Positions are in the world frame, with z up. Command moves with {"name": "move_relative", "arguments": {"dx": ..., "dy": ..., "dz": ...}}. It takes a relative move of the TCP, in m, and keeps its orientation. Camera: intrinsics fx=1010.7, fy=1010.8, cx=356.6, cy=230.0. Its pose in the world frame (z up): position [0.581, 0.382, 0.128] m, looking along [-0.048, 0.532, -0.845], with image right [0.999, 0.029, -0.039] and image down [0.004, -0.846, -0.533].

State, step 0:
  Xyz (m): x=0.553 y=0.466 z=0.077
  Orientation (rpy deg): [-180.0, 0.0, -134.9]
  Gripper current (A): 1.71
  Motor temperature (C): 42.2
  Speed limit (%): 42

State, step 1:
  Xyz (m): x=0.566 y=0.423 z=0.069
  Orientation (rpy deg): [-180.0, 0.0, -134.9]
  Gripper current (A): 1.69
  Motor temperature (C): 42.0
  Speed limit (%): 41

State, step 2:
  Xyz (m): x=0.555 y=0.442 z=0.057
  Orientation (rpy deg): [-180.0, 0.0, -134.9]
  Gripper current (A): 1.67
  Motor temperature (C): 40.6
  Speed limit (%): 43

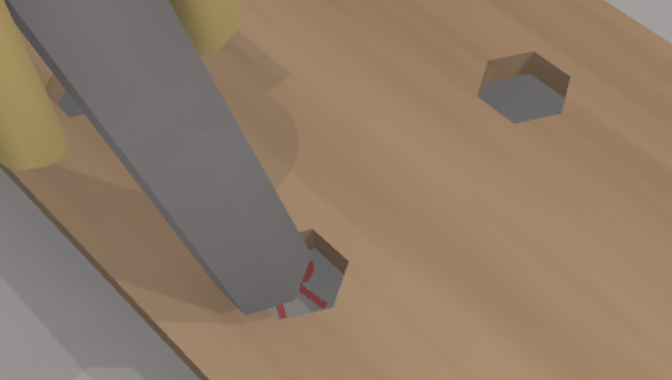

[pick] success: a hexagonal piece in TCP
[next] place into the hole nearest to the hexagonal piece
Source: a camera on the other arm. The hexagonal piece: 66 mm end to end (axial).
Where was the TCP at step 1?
x=0.566 y=0.423 z=0.069

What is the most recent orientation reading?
[-180.0, 0.0, -134.9]

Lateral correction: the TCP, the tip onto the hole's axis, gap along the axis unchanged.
{"name": "move_relative", "arguments": {"dx": 0.004, "dy": 0.001, "dz": 0.000}}

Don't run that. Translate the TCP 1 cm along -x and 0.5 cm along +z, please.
{"name": "move_relative", "arguments": {"dx": -0.010, "dy": 0.000, "dz": 0.005}}
